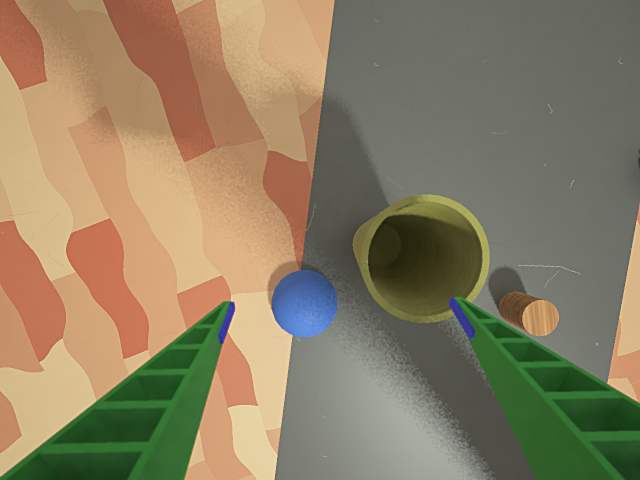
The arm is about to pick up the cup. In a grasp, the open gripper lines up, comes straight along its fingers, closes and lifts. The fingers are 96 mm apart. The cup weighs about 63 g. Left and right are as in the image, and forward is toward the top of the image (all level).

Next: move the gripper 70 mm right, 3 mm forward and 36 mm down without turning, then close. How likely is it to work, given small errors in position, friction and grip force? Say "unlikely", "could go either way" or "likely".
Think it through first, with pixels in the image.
Open fingertips: [376, 282] and [543, 279]
Their height above the table: 92 mm
Way in: a finger hits the cup at [384, 308].
Answer: unlikely
